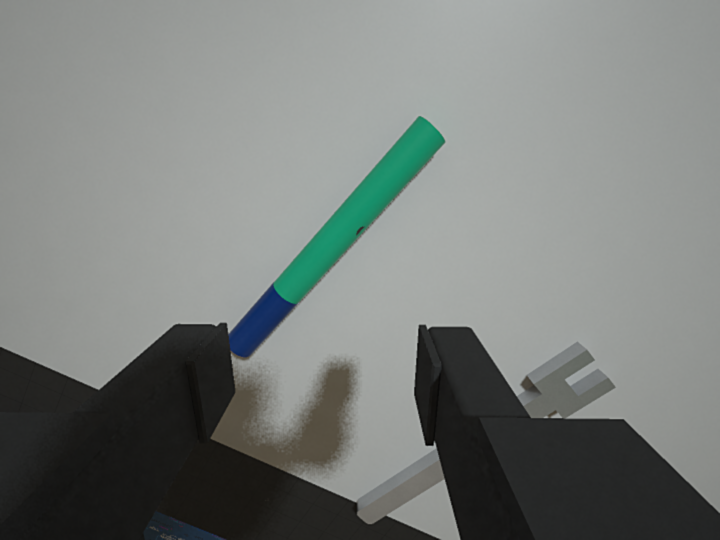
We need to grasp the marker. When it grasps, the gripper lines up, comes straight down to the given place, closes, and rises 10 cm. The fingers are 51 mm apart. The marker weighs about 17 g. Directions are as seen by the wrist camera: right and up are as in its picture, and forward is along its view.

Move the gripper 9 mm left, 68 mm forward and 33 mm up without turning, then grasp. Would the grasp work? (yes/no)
yes

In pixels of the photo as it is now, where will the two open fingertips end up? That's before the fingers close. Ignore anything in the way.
(267, 252) and (373, 253)

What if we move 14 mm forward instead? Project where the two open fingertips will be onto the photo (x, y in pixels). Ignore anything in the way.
(248, 347) and (408, 348)

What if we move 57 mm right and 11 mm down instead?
(436, 398) and (620, 400)

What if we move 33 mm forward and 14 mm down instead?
(265, 372) and (401, 374)

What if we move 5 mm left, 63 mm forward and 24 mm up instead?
(272, 272) and (382, 273)
